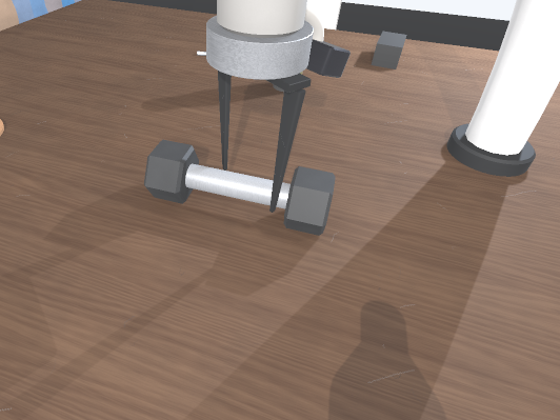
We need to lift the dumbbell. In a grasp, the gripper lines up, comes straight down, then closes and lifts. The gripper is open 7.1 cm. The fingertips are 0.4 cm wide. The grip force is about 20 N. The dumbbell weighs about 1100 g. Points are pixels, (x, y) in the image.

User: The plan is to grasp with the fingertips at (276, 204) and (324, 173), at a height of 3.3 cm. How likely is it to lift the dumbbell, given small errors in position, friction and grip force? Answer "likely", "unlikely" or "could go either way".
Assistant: could go either way
